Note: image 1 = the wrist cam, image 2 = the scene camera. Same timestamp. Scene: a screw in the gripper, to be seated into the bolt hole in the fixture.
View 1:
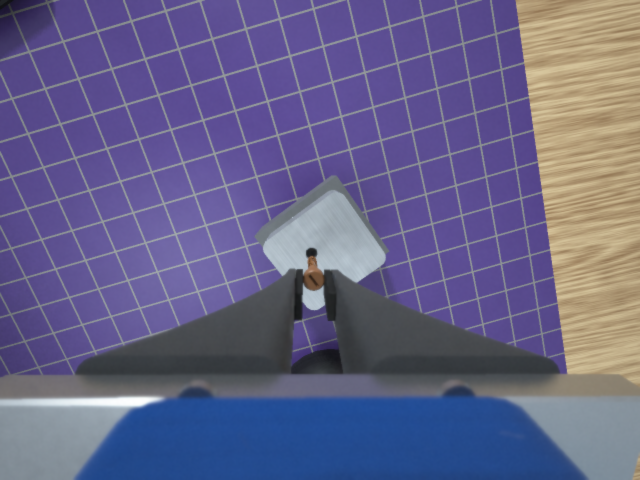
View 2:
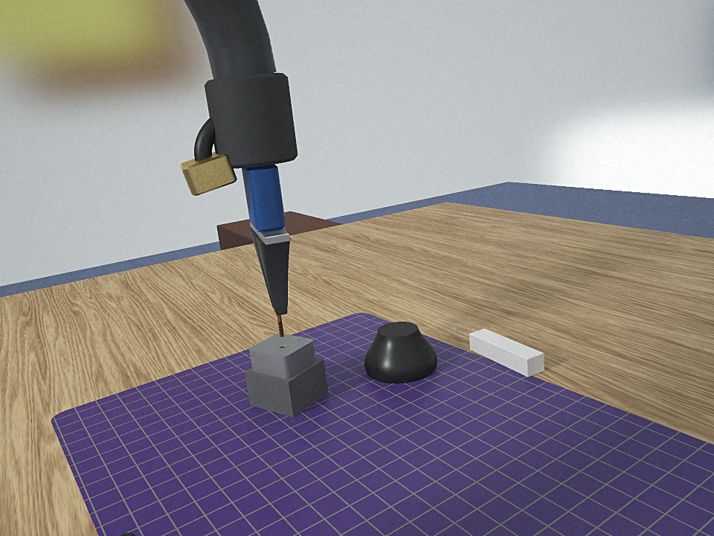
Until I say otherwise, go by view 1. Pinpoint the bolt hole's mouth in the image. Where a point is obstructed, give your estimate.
[311, 253]
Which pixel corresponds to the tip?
[312, 260]
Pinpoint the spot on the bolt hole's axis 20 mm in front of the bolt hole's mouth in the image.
[312, 265]
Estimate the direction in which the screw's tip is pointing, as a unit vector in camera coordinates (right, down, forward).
[-0.05, -0.20, 0.98]
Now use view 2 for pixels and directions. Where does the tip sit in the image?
[282, 336]
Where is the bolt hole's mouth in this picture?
[282, 346]
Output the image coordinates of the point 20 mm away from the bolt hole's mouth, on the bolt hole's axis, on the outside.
[279, 325]
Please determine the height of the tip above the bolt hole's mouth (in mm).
10 mm
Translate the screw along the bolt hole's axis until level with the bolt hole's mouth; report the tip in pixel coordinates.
[283, 346]
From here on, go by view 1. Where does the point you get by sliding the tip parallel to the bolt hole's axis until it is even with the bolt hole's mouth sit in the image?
[311, 254]
